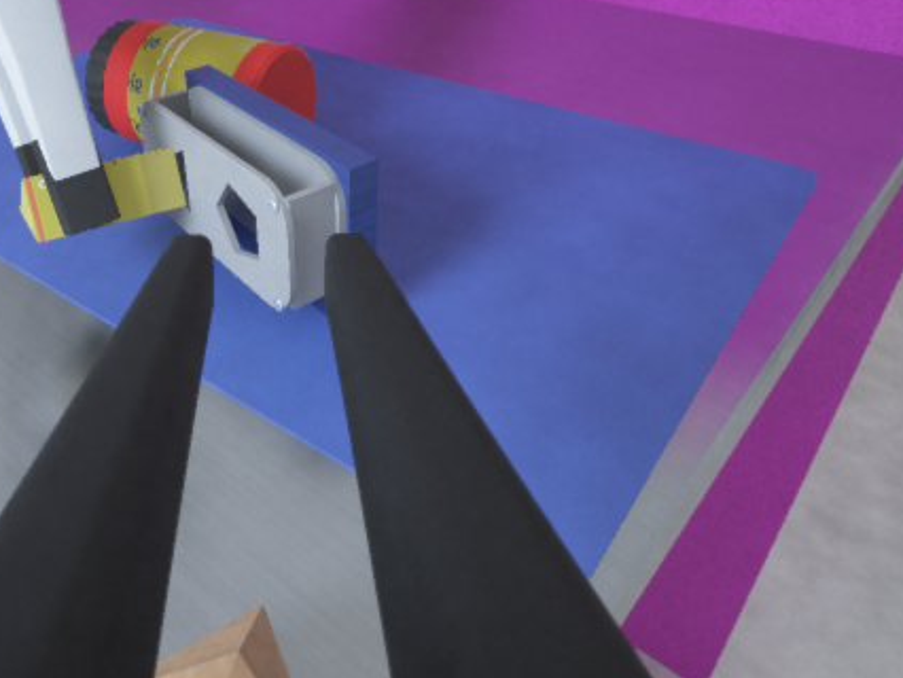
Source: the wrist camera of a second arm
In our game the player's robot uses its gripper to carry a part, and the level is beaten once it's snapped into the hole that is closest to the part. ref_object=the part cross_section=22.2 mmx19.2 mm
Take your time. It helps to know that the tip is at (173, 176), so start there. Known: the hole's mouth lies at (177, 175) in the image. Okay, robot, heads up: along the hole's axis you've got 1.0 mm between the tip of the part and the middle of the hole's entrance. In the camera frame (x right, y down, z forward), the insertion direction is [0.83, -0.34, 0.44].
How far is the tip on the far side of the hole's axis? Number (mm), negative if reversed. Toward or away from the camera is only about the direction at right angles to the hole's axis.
1.2
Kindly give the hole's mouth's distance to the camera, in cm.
30.0 cm
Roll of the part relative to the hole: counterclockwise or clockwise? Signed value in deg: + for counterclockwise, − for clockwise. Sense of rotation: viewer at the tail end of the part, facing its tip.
25.9
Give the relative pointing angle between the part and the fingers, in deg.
84.4 degrees
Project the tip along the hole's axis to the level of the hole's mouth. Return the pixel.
(176, 175)
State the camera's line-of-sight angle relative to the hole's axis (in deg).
68.5 degrees
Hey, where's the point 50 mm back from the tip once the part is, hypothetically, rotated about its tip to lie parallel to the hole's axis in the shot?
(46, 221)
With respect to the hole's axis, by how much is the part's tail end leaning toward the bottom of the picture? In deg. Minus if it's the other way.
-5.8
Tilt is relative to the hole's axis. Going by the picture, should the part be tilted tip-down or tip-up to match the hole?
tip-up
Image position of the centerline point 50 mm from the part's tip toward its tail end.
(40, 207)
